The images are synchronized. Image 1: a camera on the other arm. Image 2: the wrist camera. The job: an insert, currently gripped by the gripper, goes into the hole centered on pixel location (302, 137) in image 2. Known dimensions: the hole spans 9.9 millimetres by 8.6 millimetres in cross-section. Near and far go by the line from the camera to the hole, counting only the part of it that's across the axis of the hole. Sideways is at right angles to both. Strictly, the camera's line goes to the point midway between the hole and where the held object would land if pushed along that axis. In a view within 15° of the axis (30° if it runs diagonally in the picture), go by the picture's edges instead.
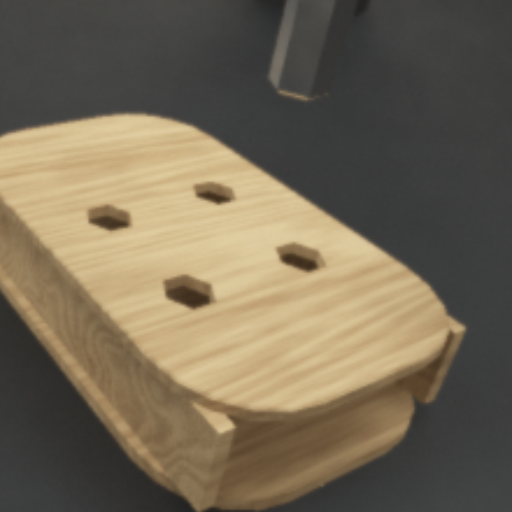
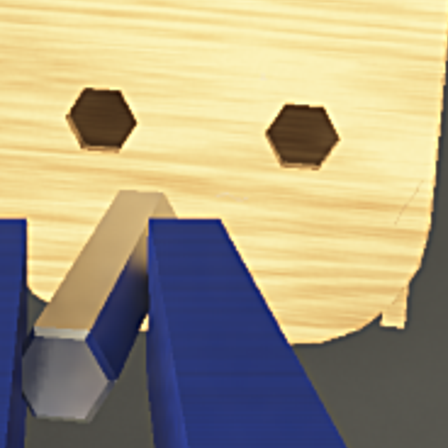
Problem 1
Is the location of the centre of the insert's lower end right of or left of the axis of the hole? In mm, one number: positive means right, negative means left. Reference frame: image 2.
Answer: -13.6

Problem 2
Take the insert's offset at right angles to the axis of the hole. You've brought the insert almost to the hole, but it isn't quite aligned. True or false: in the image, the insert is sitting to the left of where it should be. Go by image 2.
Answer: True

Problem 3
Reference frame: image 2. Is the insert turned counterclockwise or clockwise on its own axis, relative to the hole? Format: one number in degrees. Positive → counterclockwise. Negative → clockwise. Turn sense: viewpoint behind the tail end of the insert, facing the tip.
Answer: 2

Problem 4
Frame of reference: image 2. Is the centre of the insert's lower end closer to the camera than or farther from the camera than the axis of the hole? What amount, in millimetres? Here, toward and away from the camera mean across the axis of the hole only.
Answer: 6.4 mm farther

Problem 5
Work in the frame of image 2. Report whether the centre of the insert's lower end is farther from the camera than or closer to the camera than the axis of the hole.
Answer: Farther
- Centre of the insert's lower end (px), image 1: (298, 89)
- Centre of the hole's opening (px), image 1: (300, 256)
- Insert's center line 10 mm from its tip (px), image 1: (314, 25)
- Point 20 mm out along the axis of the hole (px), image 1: (328, 162)
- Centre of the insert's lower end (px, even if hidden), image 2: (142, 225)
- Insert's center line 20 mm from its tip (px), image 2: (109, 287)
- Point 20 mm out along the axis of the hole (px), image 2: (291, 178)
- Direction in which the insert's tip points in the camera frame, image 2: [0.20, -0.25, 0.95]
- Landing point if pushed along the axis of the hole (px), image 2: (187, 142)
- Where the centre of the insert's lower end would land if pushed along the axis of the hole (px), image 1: (248, 281)
